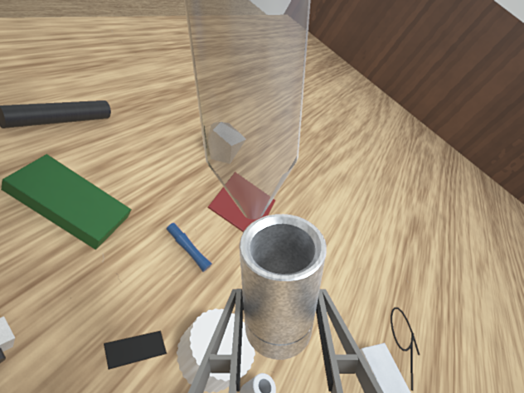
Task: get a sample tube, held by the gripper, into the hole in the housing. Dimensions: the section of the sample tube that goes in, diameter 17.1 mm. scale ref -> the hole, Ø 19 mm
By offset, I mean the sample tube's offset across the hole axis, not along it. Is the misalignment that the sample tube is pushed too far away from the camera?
No

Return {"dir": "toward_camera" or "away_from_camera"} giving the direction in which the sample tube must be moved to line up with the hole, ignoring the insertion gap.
{"dir": "away_from_camera"}

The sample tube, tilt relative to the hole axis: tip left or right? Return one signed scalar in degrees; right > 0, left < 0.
0

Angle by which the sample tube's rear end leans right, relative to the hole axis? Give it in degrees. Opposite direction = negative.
0

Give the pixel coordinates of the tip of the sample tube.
(253, 212)

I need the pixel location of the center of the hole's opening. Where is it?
(282, 243)

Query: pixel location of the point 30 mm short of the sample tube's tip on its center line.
(249, 74)

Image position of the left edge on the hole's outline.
(249, 243)

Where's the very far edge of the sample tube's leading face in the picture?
(253, 205)

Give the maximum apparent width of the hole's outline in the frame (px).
66 px

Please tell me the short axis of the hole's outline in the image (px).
50 px

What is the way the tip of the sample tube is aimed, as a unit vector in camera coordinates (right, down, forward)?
[0.01, 0.74, 0.67]

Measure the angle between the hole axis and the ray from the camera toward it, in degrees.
41°

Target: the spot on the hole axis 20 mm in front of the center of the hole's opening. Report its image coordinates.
(285, 191)

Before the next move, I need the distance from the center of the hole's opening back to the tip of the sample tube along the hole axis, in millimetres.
25.8 mm

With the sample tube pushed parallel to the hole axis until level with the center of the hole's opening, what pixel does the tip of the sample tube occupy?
(255, 283)

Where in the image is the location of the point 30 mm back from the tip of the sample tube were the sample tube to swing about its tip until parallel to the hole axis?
(249, 74)
